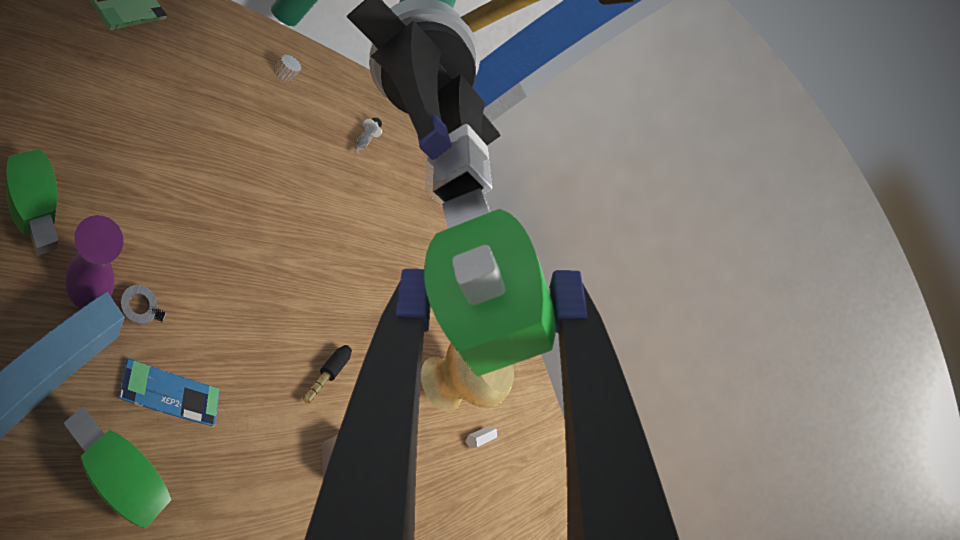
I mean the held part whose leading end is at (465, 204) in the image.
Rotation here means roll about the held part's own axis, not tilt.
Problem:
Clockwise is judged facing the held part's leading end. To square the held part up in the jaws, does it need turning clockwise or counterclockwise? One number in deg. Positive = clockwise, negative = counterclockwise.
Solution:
-19
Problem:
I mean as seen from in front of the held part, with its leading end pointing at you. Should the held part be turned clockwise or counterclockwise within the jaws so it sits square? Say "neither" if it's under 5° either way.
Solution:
counterclockwise
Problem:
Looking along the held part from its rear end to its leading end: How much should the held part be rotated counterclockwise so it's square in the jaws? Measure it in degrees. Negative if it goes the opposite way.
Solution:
-19
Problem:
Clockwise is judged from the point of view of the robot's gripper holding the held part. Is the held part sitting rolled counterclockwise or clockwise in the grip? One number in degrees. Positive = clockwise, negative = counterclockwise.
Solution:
-19
